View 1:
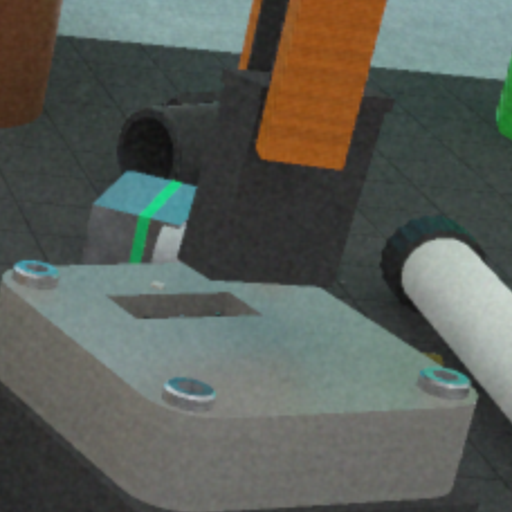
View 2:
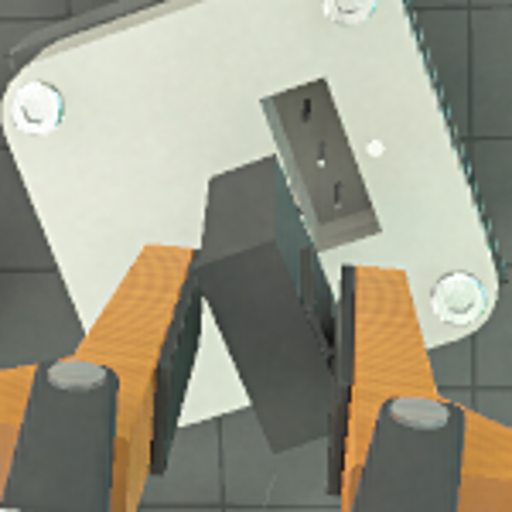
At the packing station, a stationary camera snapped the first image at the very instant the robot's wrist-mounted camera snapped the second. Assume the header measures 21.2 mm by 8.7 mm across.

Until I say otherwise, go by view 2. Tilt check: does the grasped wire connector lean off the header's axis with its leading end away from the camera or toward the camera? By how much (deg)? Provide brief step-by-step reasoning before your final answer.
Leading end at (274, 241)
20 mm back along its center line: (274, 313)
If it were straight, that would be at (263, 301)
The difference has a component of 10.9 px away from the camera
At about 8.76 px/mm, that's 10.9 / 8.76 = 1.2 mm
Its tail end leans asin(1.2 / 20) = 3° that way, so its leading end points toward the camera
Final answer: toward, 3 degrees
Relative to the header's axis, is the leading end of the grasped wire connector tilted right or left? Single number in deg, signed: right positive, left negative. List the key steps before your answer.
Leading end at (274, 241)
20 mm back along its center line: (274, 313)
If it were straight, that would be at (263, 301)
The difference has a component of 12.2 px right
At about 9.28 px/mm, that's 12.2 / 9.28 = 1.3 mm
Its tail end leans asin(1.3 / 20) = 4° that way, so its leading end points left
Final answer: -4
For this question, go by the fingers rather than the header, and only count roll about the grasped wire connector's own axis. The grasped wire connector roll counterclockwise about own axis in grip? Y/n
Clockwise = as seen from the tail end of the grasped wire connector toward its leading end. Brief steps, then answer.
Across its leading end, its midline runs from (241, 252) to (307, 229)
Square in the fingers, that would run from (239, 238) to (309, 243)
So it's rolled about 26° counterclockwise
Final answer: yes
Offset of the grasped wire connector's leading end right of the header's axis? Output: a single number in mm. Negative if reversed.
-4.3
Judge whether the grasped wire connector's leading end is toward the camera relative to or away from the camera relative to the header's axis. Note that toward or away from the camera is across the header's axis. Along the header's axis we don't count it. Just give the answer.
away
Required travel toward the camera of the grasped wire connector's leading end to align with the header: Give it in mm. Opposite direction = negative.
+7.9
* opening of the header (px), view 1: (184, 305)
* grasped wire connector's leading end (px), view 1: (254, 274)
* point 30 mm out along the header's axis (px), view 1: (227, 110)
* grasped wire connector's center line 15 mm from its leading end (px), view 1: (283, 174)
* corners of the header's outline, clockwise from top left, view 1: (105, 295), (229, 292), (263, 315), (136, 319)
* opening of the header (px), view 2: (321, 166)
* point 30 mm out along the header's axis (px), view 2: (313, 244)
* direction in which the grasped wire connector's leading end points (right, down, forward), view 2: [0.02, -0.26, 0.97]
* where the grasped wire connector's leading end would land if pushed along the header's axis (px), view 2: (278, 220)
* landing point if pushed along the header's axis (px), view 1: (242, 325)
